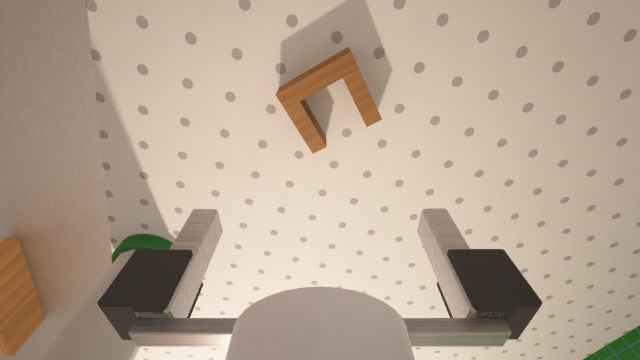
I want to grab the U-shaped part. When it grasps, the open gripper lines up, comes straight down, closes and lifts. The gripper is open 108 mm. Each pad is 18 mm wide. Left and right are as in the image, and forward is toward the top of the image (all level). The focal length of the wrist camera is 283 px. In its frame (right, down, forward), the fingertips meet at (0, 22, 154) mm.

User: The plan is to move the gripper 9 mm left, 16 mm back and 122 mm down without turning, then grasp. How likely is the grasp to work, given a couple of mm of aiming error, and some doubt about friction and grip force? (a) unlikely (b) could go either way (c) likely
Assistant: a

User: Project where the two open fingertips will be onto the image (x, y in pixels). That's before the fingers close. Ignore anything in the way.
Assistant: (253, 147) and (367, 147)

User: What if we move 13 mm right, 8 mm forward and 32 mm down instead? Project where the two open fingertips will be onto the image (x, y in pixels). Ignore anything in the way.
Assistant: (254, 177) and (427, 176)

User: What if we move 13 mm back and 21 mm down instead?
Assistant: (234, 214) and (405, 214)
